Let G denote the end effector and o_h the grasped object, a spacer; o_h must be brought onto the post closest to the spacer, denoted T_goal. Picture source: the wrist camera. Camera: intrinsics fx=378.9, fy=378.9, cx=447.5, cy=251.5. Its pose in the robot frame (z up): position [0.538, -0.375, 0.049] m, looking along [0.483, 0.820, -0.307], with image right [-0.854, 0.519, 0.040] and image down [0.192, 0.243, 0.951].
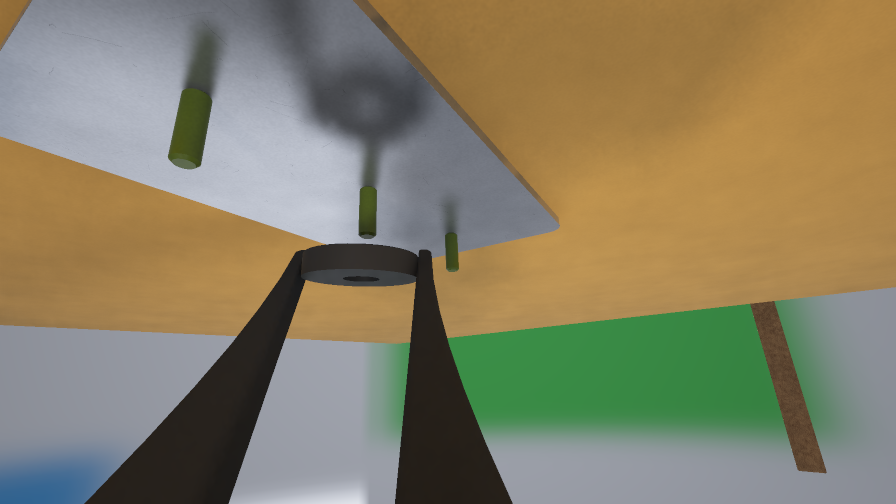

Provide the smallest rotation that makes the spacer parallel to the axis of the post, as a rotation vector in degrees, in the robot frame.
[3, -4, 0]
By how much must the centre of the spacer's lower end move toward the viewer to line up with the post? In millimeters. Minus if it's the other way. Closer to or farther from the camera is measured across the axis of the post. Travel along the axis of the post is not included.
-5.4
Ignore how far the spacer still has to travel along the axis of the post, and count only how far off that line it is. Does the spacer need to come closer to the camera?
No.
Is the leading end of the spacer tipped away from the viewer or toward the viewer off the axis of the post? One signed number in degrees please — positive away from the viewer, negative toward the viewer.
-5.3
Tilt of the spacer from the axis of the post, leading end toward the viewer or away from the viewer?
Toward
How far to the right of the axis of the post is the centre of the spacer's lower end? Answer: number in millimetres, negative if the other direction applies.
-1.5
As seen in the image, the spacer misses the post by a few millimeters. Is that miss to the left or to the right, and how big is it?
To the left, 1.5 mm
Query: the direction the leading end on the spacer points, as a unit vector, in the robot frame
[-0.07, -0.06, -1.00]
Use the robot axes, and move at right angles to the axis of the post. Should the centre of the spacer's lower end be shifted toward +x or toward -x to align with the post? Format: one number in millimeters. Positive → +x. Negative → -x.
2.6
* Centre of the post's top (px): (367, 236)
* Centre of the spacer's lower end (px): (362, 256)
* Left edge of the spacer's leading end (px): (303, 254)
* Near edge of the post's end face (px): (367, 234)
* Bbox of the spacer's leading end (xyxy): [302, 243, 418, 266]
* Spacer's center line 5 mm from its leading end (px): (361, 270)
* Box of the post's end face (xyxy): [360, 234, 373, 239]
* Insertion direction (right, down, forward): [-0.04, -0.95, 0.31]
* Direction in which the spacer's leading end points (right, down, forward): [-0.01, -0.97, 0.22]
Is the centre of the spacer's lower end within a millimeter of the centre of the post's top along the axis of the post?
No
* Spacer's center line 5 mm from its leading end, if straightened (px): (361, 270)
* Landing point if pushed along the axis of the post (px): (363, 231)
